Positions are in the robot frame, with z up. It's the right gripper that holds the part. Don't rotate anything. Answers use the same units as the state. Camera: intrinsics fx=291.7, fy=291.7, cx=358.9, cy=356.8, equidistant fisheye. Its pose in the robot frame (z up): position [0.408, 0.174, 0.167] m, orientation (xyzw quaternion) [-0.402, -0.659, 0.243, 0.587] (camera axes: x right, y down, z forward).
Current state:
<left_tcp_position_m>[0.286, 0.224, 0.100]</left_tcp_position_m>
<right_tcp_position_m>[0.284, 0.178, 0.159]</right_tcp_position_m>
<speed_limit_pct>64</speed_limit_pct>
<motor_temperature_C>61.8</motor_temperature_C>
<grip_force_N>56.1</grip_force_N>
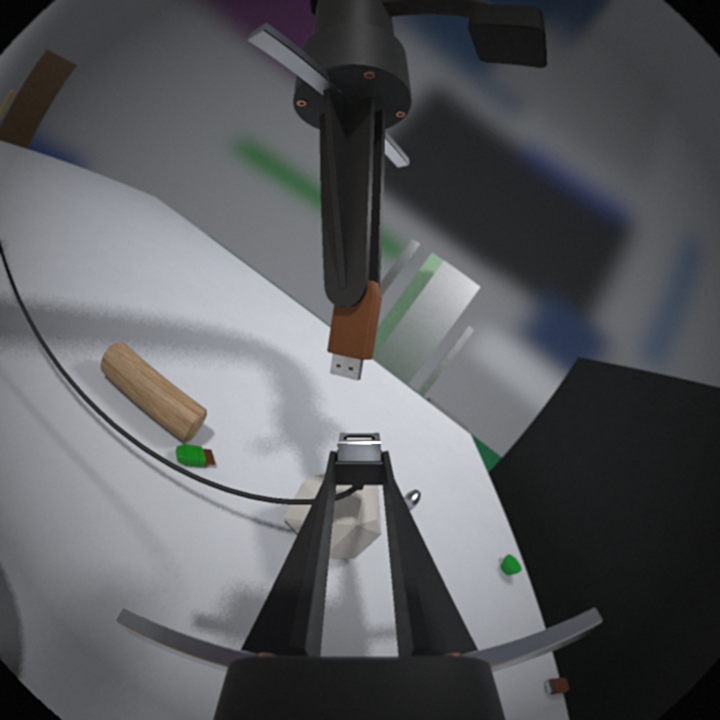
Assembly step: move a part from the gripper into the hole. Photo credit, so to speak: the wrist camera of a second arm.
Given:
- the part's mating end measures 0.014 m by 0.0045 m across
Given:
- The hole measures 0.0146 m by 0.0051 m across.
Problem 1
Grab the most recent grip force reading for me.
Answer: 56.1 N
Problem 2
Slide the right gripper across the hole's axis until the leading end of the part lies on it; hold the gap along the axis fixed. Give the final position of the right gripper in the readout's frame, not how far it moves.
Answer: [0.283, 0.183, 0.162]
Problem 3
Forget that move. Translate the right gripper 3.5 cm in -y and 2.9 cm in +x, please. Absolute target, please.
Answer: [0.313, 0.143, 0.159]
